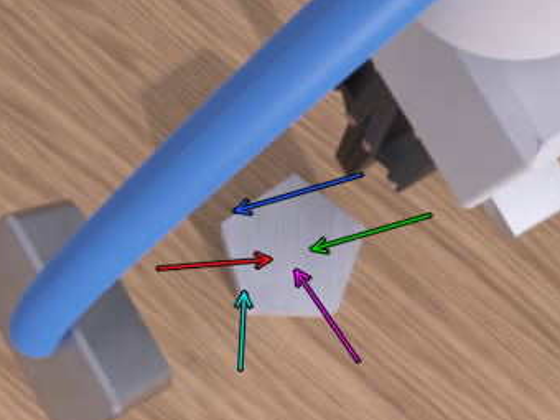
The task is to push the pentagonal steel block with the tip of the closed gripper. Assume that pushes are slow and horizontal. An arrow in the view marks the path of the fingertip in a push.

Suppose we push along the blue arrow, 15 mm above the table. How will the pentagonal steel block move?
It slides, and turns counterclockwise by about 40° (seen from above).
